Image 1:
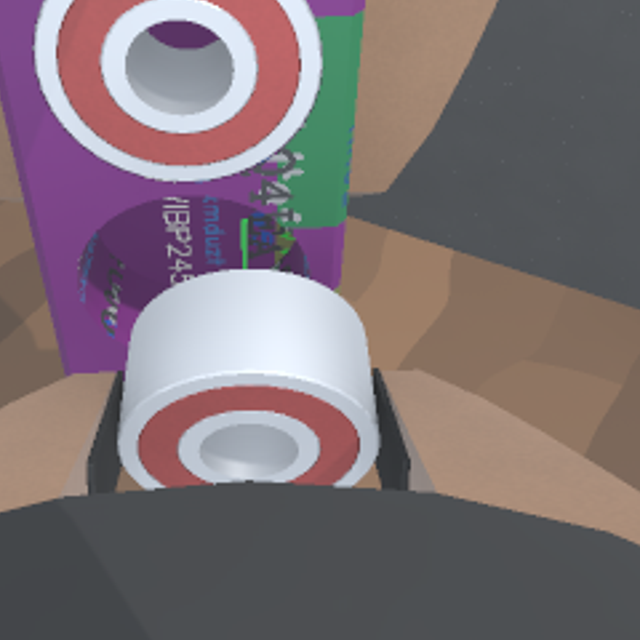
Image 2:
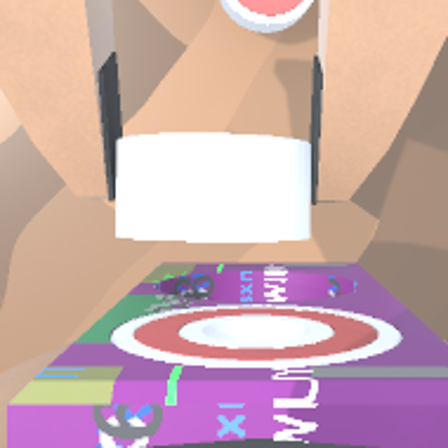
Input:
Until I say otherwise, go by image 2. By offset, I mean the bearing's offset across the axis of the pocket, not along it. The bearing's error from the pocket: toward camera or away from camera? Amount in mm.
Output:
Away from camera, 6 mm.

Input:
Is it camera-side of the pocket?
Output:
No.

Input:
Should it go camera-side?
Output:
Yes.

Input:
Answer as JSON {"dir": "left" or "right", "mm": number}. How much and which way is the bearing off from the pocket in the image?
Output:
{"dir": "left", "mm": 8}

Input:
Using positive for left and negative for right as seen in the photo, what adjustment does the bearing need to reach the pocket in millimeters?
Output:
-8 mm

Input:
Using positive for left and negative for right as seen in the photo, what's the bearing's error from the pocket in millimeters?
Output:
+8 mm

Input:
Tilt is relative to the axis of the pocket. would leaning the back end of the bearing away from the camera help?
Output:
no

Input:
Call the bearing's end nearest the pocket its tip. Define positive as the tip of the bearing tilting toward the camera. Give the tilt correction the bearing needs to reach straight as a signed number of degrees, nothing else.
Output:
-2

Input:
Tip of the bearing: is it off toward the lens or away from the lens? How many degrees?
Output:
Toward the lens, 2°
